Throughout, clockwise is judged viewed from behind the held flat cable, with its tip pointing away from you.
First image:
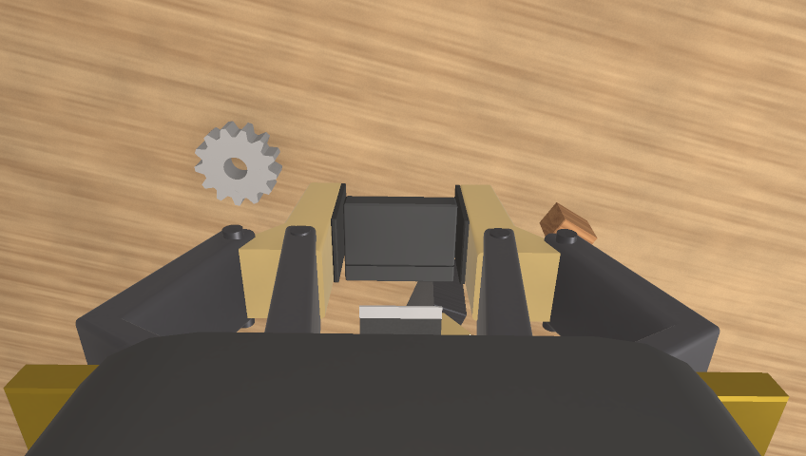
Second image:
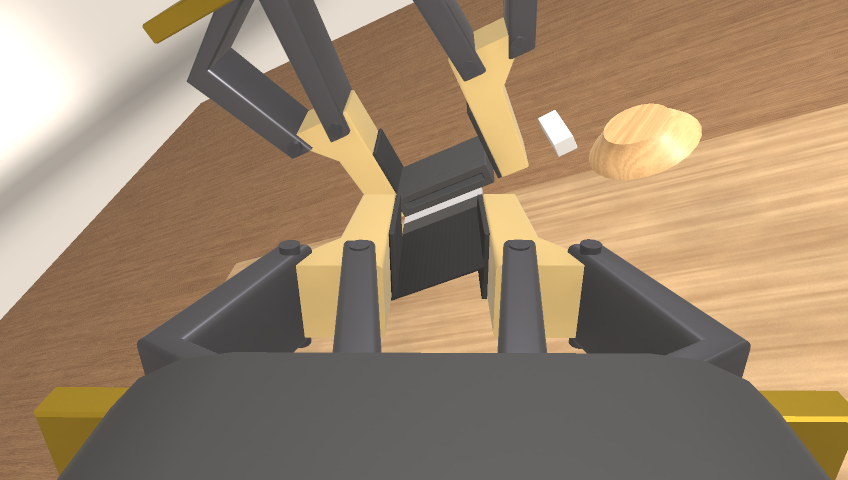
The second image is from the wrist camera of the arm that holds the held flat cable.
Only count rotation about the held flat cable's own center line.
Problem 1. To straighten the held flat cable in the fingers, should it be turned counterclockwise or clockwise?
Clockwise
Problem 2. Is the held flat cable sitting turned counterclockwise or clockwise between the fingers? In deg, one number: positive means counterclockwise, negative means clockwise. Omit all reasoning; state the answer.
25
